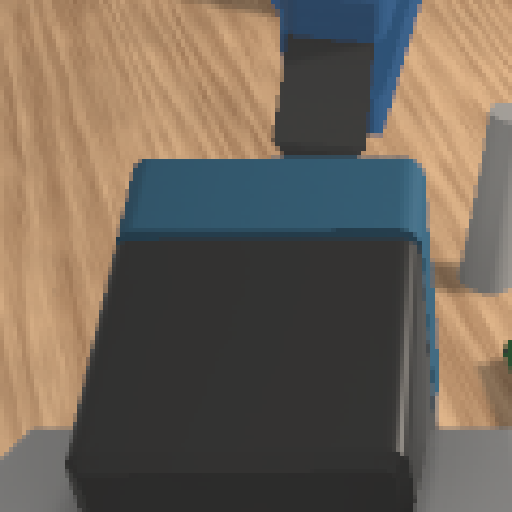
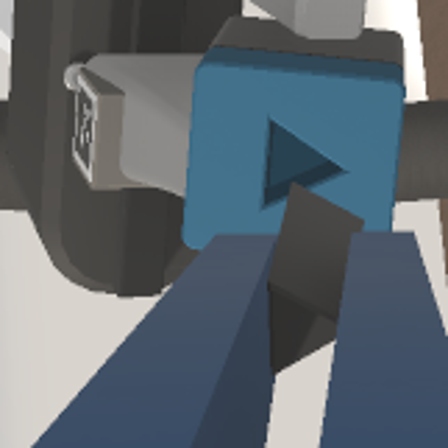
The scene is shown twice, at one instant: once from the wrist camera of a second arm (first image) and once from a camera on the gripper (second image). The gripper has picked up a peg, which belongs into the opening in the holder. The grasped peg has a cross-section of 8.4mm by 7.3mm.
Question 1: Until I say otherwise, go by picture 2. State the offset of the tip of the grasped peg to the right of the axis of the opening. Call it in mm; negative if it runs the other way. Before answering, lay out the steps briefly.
Tip at (317, 219), opening at (292, 165)
Gap along the axis ≈ 17.9 mm
Pushed straight in, it lands at (325, 169)
Its miss has a component of 32.7 px to the right
Scale that way ≈ 8.71 px/mm
Offset = 32.7 / 8.71 = 3.8 mm
Answer: 3.8
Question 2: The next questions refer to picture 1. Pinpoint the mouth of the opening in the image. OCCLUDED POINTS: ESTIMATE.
(296, 272)
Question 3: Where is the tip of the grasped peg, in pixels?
(318, 168)
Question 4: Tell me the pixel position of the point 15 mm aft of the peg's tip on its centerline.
(329, 69)
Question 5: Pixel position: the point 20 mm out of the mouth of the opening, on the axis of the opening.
(314, 120)
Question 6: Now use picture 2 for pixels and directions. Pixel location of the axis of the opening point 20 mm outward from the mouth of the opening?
(278, 221)
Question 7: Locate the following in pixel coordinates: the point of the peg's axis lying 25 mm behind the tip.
(301, 312)
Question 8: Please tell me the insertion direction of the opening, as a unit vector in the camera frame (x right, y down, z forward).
[0.00, -0.18, 0.98]
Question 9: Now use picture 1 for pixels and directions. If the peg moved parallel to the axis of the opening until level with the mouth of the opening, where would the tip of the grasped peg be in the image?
(302, 305)
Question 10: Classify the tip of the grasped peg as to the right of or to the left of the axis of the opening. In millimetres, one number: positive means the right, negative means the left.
0.9
